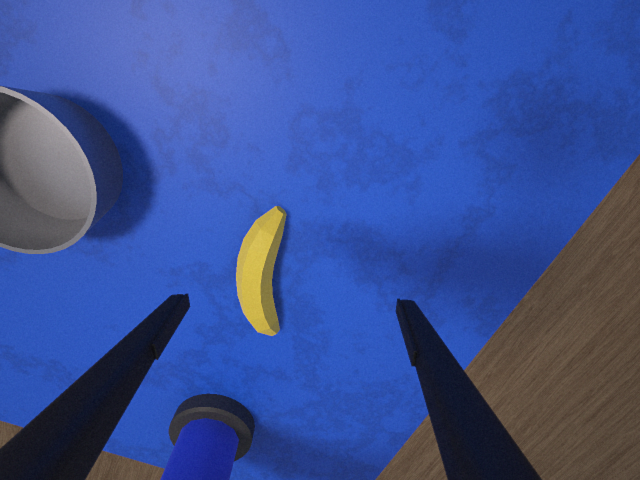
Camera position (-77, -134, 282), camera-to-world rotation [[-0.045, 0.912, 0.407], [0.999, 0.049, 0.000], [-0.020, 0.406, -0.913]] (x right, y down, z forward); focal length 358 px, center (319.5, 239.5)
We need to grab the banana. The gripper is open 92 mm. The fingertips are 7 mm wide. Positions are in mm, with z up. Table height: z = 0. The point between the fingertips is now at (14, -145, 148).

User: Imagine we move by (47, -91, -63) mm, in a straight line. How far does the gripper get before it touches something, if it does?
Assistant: All the way

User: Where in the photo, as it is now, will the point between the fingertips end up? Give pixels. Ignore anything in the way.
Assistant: (162, 301)

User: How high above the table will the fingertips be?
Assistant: 84 mm
